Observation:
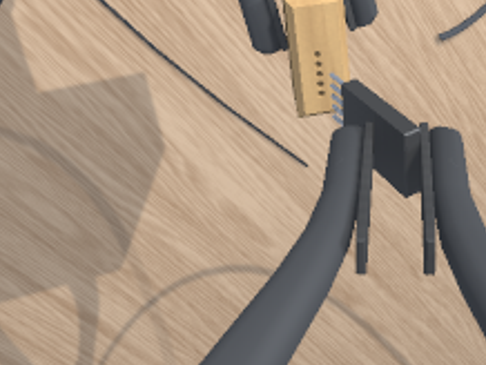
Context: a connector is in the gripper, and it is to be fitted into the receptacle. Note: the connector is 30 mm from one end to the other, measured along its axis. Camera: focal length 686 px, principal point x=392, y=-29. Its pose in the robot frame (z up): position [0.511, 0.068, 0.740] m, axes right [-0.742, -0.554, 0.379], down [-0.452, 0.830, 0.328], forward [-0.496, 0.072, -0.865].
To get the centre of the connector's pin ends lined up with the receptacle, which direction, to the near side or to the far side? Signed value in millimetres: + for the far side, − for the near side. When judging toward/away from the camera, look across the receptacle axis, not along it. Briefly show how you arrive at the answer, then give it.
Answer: Tip at x=332, y=95, receptacle at x=319, y=74
Gap along the axis ≈ 11.8 mm
Pushed straight in, it lands at x=325, y=70
Its miss has a component of 2.7 px to the near side
Scale that way ≈ 3.84 px/mm
Offset = 2.7 / 3.84 = 0.7 mm
So: 0.7
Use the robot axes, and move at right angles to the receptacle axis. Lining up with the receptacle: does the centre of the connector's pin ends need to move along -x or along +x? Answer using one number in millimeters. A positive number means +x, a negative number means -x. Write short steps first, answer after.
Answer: Move right ≈ -1.6 mm, along [-0.65, -0.74, 0.15]
Move to the far side ≈ 0.7 mm, along [-0.74, 0.67, 0.05]
x: -1.6 × -0.65 + 0.7 × -0.74 = 0.5 mm
So: 0.5
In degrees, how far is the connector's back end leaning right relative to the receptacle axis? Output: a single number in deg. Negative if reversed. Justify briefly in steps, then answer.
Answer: Tip at x=332, y=95
20 mm back along its center line: x=383, y=139
If it were straight, that would be at x=348, y=148
The difference has a component of 37.1 px right
At about 5.33 px/mm, that's 37.1 / 5.33 = 7.0 mm
Its back end leans asin(7.0 / 20) = 20° that way, so its tip points left
So: 20
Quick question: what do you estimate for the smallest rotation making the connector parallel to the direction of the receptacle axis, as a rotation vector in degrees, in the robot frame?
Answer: [-13, 16, 0]
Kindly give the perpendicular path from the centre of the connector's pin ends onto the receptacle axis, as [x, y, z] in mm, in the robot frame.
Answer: [0.5, 1.7, -0.2]
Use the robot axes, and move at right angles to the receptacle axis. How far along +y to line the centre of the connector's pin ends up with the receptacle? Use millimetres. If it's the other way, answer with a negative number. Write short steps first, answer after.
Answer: Move right ≈ -1.6 mm, along [-0.65, -0.74, 0.15]
Move to the far side ≈ 0.7 mm, along [-0.74, 0.67, 0.05]
y: -1.6 × -0.74 + 0.7 × 0.67 = 1.7 mm
So: 1.7
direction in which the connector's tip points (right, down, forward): [-0.55, -0.27, 0.79]
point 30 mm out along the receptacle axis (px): x=339, y=149
